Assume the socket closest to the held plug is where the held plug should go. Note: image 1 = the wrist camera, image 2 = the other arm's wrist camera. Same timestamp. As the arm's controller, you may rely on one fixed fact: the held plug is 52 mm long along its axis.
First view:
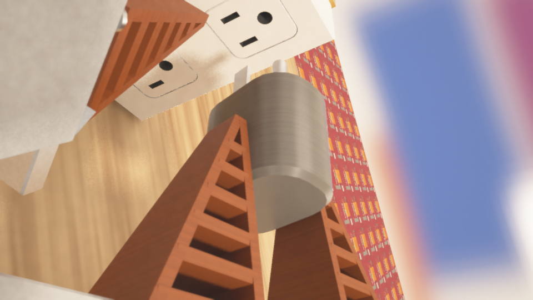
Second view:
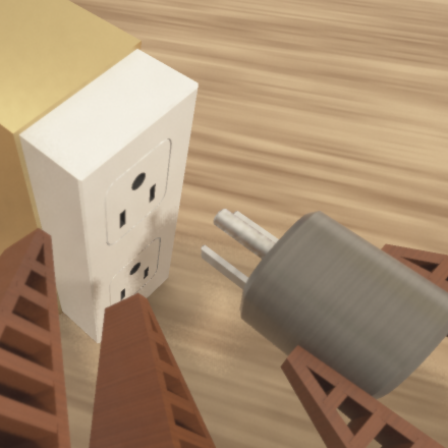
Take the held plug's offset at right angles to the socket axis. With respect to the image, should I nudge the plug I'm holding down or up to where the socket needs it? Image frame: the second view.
down
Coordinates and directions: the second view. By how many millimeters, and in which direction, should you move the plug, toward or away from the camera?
2 mm away from the camera
